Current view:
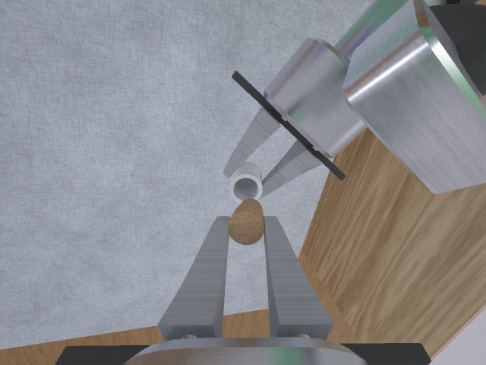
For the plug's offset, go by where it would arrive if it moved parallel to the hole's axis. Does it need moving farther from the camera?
No.
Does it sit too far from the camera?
Yes.
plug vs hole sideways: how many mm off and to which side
3.6 mm, right
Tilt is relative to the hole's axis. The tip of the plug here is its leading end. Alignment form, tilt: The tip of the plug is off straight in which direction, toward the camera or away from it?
The tip is off straight by 5° away from the camera.
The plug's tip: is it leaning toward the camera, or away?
away
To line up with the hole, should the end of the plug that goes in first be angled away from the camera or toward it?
toward
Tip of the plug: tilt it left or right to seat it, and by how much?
Left by 7°
